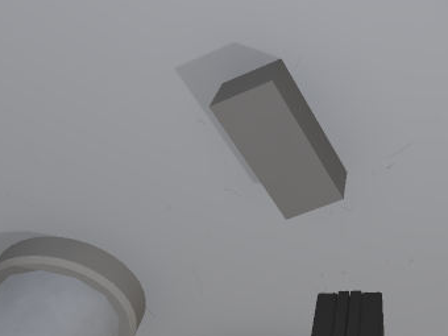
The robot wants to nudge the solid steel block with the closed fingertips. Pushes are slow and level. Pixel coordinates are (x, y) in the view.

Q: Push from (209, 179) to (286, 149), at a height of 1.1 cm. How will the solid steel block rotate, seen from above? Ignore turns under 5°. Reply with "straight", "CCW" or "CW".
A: CCW
